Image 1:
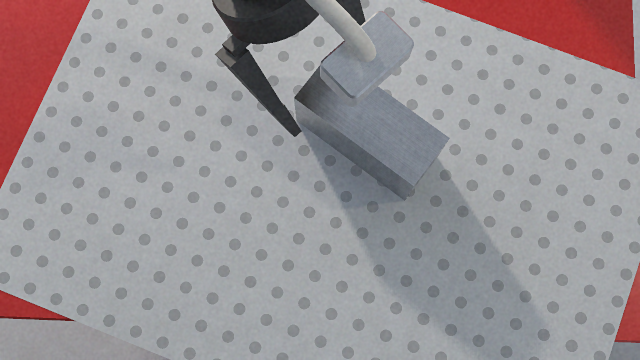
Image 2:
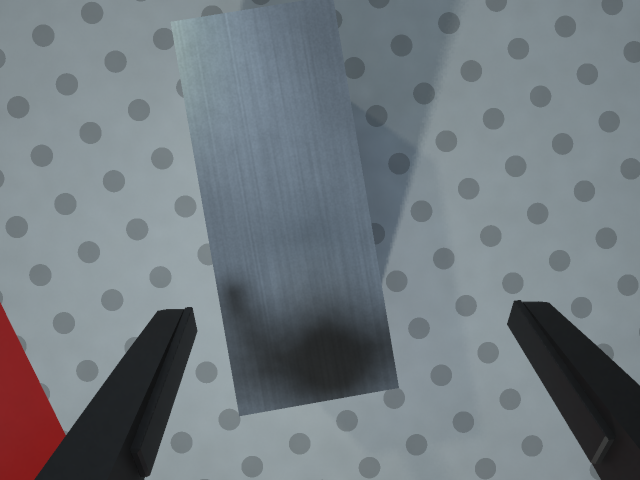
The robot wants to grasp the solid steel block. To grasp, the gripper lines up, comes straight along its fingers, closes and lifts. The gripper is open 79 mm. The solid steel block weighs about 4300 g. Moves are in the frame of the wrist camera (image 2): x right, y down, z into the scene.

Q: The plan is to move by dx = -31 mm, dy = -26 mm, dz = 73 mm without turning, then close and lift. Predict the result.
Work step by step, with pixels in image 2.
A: Open fingertips: (173, 224) and (359, 220)
Their height above the table: 38 mm
Way in: a finger hits the solid steel block at (375, 297).
Answer: A finger hits the solid steel block on the way in.

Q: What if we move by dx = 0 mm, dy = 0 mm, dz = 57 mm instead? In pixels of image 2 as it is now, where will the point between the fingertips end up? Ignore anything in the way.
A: (341, 288)

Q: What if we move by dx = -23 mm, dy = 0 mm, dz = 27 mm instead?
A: (275, 299)
